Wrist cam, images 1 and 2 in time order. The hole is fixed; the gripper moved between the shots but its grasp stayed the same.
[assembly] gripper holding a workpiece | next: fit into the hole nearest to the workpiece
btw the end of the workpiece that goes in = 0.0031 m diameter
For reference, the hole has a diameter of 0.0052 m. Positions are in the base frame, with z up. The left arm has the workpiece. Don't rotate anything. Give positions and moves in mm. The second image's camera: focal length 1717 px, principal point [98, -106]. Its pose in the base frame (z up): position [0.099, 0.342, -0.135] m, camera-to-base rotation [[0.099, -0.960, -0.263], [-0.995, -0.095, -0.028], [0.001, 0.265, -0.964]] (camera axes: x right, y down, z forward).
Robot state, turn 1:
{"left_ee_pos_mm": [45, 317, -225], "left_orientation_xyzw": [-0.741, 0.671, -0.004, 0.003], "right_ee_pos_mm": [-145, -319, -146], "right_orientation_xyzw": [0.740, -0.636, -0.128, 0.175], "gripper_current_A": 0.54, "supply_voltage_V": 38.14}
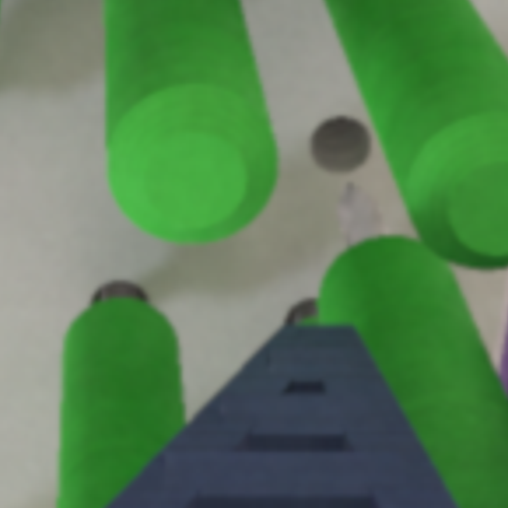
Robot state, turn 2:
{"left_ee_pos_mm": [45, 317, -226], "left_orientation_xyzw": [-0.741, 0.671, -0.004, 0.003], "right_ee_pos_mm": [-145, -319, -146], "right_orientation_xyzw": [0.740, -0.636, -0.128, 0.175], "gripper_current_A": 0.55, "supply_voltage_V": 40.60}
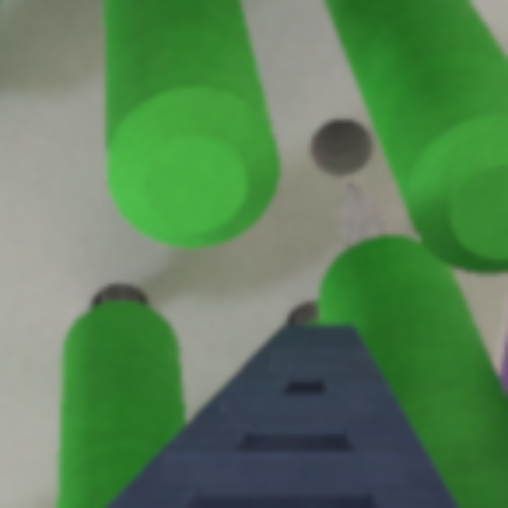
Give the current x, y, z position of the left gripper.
[45, 317, -226]
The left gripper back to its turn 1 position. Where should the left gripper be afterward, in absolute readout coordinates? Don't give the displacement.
[45, 317, -225]
